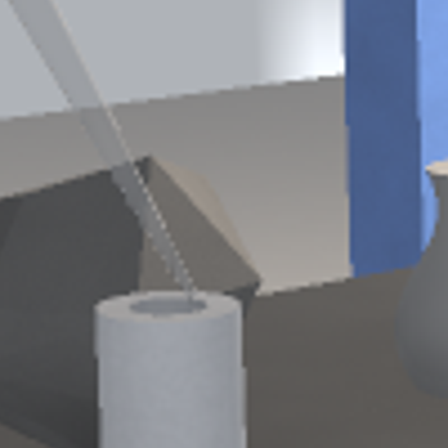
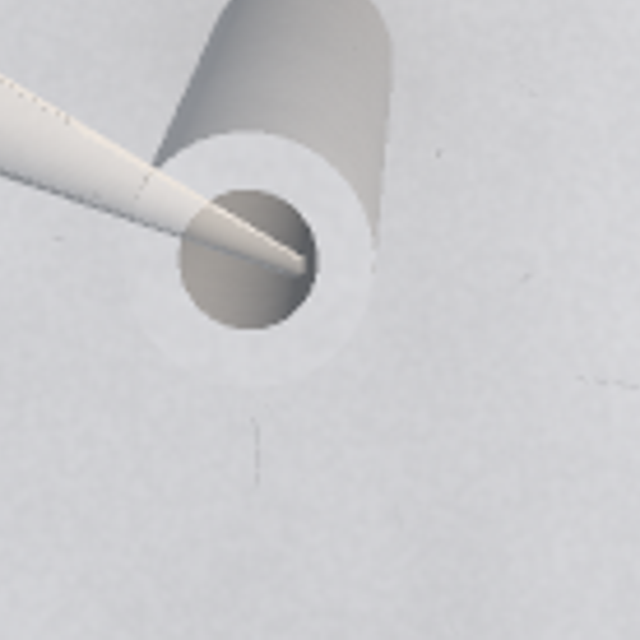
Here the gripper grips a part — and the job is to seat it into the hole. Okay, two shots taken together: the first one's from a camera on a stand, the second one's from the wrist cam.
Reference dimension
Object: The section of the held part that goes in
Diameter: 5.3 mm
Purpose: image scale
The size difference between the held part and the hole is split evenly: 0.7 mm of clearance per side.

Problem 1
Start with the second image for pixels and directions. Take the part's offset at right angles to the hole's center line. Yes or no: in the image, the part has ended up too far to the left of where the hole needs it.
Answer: No
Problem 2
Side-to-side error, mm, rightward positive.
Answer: 2 mm
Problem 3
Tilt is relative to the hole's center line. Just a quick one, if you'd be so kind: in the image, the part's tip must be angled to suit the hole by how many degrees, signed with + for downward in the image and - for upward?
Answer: -18°
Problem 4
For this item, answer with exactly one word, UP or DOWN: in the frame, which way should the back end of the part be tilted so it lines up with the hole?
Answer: DOWN
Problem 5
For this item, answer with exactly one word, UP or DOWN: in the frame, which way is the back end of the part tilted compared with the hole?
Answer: UP
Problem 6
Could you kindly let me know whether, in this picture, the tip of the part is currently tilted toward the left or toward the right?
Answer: The tip is tilted toward the right.
